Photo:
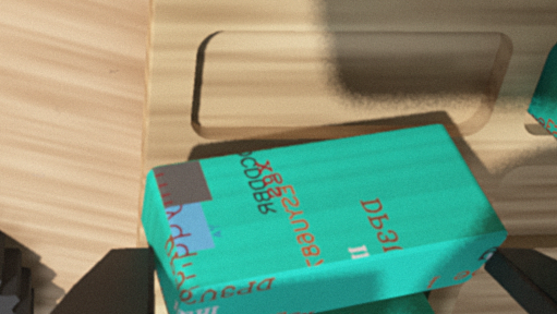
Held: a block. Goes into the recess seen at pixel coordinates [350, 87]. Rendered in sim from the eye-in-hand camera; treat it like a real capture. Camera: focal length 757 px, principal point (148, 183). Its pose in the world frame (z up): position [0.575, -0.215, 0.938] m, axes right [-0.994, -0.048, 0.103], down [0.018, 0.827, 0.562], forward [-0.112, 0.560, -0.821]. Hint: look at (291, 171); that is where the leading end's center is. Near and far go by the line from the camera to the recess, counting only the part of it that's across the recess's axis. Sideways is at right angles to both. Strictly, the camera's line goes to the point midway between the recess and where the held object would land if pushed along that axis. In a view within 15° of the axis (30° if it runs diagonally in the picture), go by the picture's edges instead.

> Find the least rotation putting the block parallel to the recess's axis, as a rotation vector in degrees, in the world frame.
[20, 9, 0]

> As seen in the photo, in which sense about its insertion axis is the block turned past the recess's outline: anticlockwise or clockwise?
anticlockwise

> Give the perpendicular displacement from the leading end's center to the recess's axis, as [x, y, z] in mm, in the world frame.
[-14.5, -10.5, 0.0]

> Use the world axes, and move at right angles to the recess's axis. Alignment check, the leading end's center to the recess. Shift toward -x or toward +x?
-x

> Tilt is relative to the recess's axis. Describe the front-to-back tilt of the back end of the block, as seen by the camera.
Leaning away from the camera

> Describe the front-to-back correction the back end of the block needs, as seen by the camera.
Leaning toward the camera

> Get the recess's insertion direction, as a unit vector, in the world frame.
[0.00, 0.00, -1.00]

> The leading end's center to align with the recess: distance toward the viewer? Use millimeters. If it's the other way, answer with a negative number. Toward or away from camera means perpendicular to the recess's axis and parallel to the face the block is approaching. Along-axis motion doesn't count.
0.3

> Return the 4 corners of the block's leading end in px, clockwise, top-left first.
(149, 166), (441, 122), (409, 175), (142, 219)

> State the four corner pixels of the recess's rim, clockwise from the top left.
(198, 30), (520, 31), (484, 136), (188, 139)

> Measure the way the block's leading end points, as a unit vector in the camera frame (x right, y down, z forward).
[-0.24, -0.80, 0.55]

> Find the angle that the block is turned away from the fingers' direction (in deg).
39°

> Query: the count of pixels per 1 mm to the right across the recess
5.2

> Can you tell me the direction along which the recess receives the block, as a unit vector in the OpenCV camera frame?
[-0.10, -0.56, 0.82]

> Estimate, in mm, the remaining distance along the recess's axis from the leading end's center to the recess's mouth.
14.5 mm

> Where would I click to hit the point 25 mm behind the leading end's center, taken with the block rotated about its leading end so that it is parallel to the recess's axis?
(330, 255)

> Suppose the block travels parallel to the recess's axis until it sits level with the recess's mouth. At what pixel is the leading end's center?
(273, 133)

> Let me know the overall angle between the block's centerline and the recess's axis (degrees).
22°
